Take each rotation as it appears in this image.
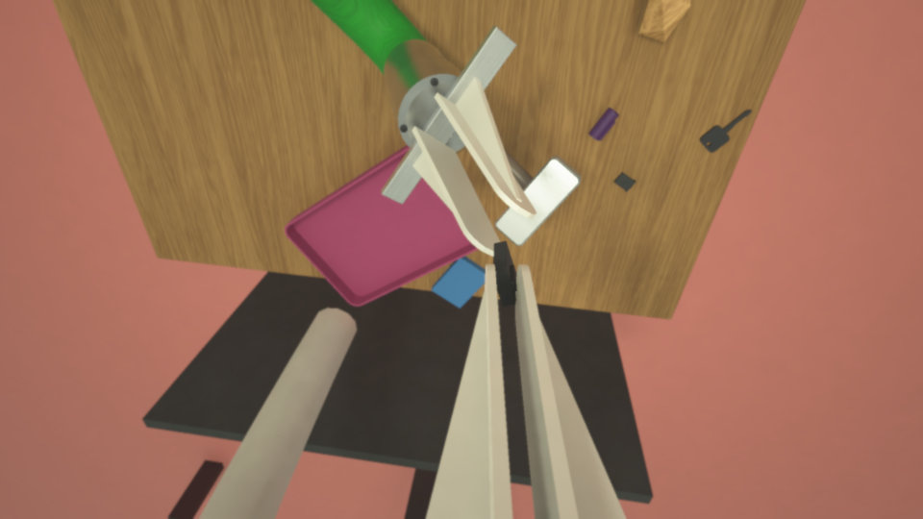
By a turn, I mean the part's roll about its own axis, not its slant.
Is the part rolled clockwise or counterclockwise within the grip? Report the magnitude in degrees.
counterclockwise, 18°
